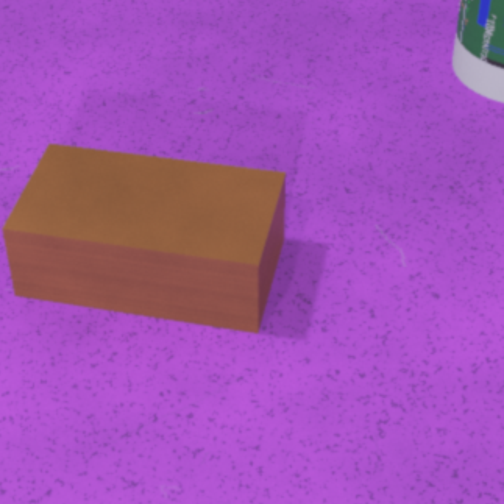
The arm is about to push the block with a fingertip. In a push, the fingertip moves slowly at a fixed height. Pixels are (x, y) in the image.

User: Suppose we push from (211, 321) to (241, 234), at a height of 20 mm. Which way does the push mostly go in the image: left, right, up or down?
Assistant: up

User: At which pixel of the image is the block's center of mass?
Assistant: (149, 234)

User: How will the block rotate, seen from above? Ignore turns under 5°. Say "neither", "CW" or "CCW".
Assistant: CCW
